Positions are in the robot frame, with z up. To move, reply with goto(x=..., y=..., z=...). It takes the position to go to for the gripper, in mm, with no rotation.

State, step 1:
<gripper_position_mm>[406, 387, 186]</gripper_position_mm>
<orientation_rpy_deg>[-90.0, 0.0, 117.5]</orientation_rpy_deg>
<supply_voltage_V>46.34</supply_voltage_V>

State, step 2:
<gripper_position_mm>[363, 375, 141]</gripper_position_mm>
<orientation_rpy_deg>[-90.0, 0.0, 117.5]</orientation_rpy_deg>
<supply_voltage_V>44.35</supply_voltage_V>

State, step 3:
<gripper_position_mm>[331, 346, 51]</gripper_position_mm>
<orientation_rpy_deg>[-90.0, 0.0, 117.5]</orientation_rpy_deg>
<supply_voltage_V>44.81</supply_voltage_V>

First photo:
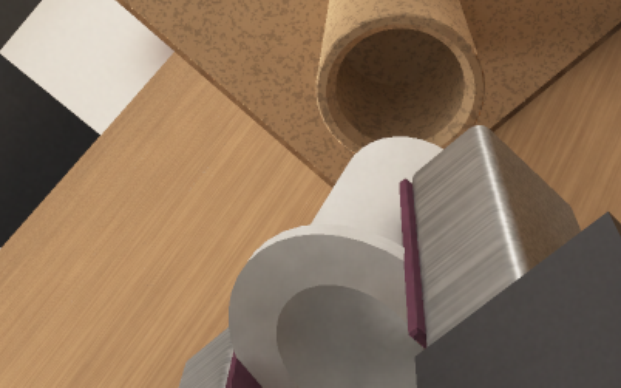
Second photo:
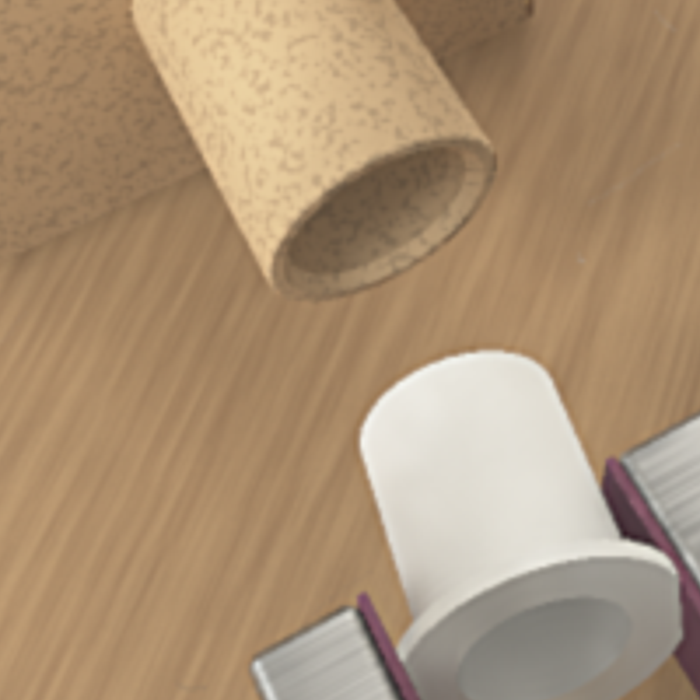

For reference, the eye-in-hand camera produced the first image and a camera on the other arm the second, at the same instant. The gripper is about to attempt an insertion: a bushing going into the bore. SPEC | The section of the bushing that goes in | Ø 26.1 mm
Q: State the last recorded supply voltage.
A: 44.81 V
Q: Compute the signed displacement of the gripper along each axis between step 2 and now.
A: [-32, -29, -90]
